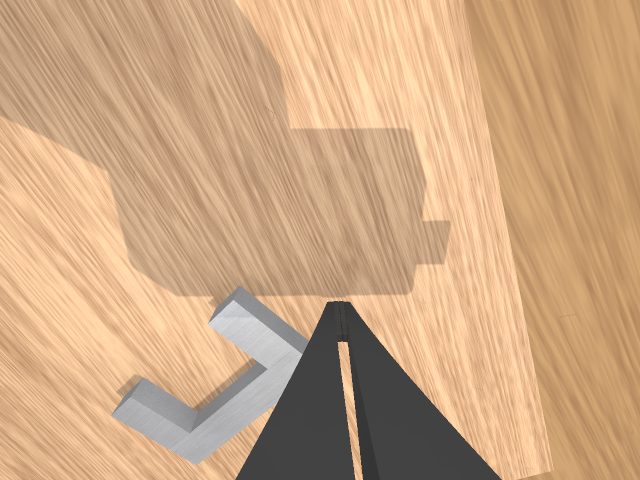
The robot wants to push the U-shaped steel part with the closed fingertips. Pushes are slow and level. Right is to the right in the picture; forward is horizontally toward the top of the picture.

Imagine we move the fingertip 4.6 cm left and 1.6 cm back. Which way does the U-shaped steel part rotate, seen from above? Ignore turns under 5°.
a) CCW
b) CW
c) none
a
